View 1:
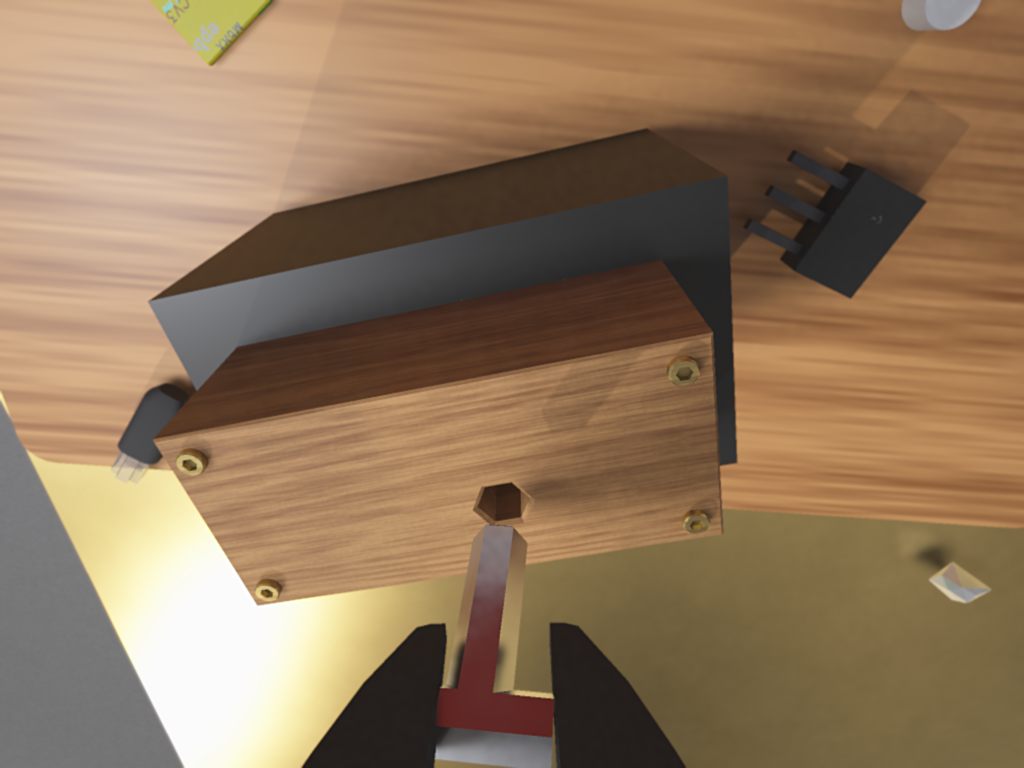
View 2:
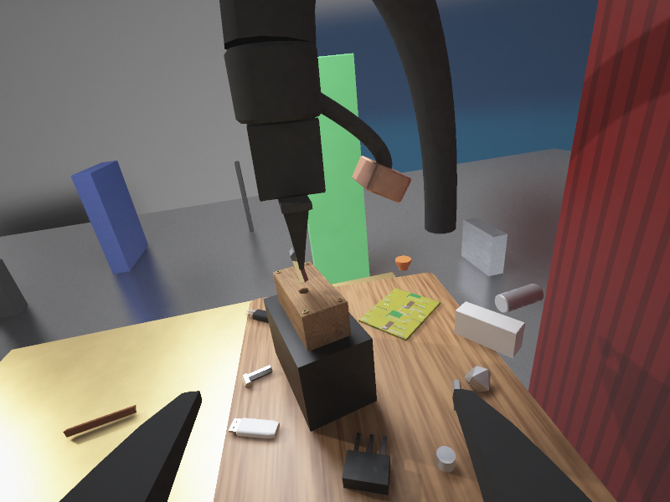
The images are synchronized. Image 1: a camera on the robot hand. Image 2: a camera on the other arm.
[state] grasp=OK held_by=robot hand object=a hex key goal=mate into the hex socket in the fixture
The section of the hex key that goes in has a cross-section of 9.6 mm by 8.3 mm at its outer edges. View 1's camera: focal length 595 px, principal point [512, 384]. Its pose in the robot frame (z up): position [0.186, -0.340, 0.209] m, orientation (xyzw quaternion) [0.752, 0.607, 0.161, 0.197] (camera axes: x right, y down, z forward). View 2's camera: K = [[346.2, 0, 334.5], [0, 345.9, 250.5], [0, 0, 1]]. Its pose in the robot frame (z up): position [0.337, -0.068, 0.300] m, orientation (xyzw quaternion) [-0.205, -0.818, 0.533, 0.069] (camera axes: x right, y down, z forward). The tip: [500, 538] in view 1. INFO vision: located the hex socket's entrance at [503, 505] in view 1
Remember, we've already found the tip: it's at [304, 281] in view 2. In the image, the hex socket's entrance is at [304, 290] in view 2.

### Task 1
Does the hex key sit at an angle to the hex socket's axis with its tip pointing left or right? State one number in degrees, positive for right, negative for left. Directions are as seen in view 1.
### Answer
5.8
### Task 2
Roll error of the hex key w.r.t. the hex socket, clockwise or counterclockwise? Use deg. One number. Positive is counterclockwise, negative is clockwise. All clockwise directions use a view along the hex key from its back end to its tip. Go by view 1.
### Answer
-11.3
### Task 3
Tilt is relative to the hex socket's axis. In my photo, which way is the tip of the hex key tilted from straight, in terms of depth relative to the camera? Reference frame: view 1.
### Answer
Toward the camera
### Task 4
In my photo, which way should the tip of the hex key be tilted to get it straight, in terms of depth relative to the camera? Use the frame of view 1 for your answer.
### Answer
Away from the camera
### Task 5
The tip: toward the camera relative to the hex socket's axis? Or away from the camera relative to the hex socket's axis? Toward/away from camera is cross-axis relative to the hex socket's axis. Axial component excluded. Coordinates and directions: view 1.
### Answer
Toward
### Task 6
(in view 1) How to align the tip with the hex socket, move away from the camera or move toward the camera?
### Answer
Away
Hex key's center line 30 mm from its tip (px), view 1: [475, 719]
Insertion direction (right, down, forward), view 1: [0.00, -0.49, 0.87]
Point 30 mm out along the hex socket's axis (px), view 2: [299, 264]
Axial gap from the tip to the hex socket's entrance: 0.0106 m
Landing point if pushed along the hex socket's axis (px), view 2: [305, 290]
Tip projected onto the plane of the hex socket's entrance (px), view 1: [501, 498]
